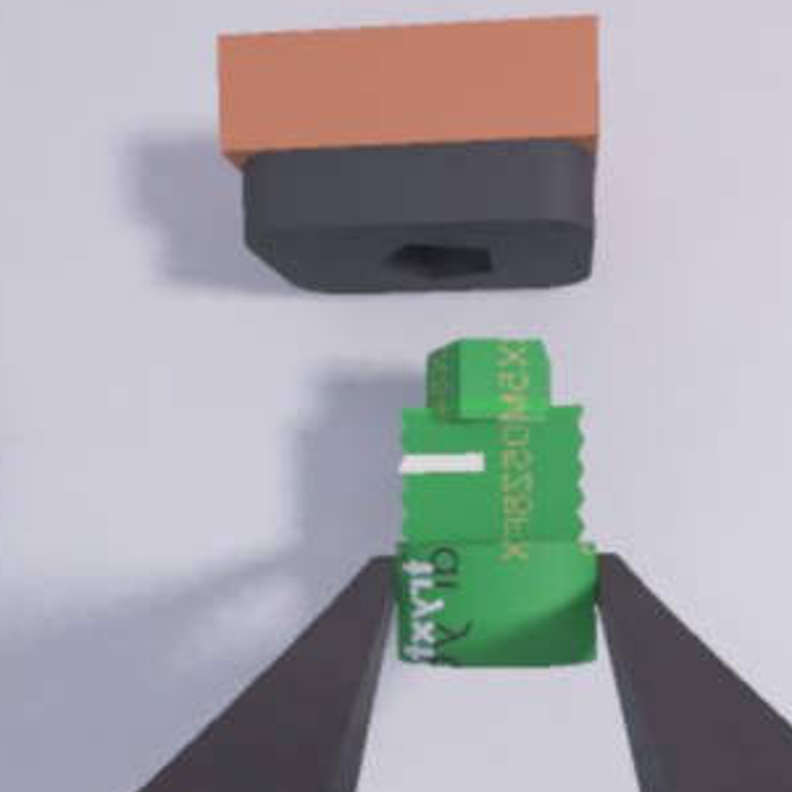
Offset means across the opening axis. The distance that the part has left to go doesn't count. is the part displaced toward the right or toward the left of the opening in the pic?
toward the right

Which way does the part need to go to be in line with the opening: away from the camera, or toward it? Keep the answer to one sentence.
It needs to go away from the camera.

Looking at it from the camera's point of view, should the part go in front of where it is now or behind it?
behind

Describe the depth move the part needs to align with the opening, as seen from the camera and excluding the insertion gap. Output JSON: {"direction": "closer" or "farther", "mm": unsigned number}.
{"direction": "farther", "mm": 13.9}
